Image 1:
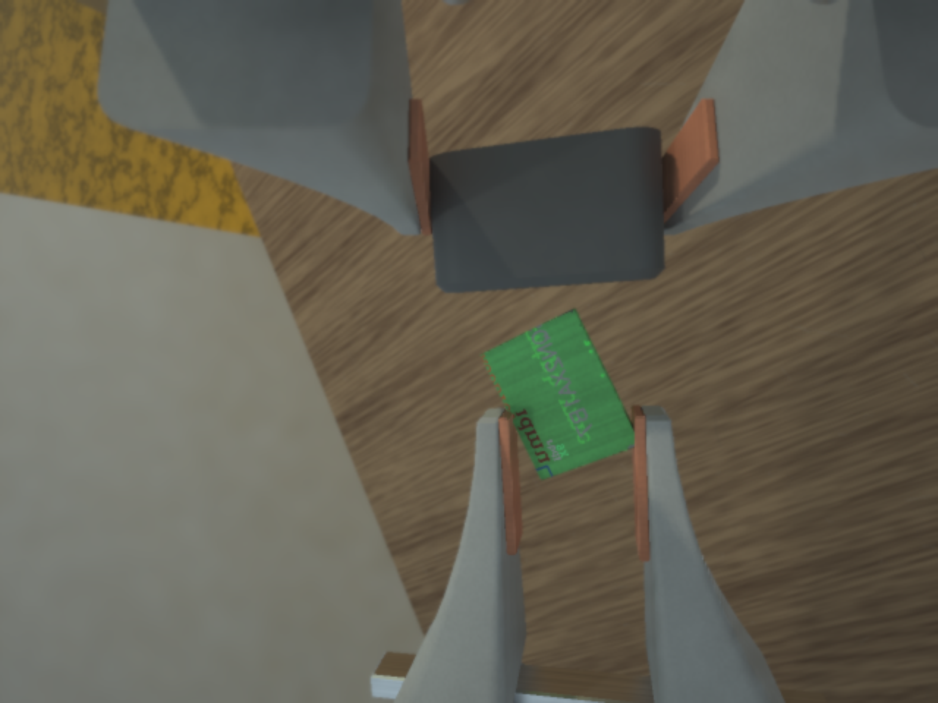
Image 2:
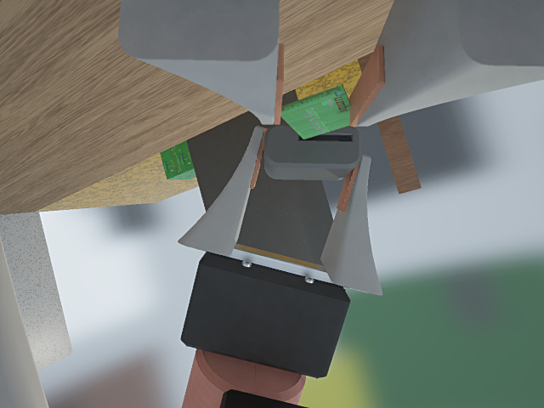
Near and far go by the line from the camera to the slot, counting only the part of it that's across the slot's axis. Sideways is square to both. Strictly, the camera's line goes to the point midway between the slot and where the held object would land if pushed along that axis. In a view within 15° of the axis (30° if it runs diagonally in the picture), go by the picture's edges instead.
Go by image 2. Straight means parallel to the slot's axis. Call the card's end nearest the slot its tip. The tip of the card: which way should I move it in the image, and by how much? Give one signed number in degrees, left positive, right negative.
20°

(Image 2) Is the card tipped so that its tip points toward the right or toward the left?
Its tip points toward the right.

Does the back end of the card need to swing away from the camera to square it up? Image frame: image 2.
Yes

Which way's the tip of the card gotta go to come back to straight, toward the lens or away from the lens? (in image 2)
Toward

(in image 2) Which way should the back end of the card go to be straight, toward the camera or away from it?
Away from the camera, by 12°.

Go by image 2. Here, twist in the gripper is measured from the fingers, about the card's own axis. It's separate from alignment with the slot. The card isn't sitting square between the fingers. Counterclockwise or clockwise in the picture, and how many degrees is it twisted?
Counterclockwise, 11°

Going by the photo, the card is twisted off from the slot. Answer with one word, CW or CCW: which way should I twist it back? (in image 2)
CW
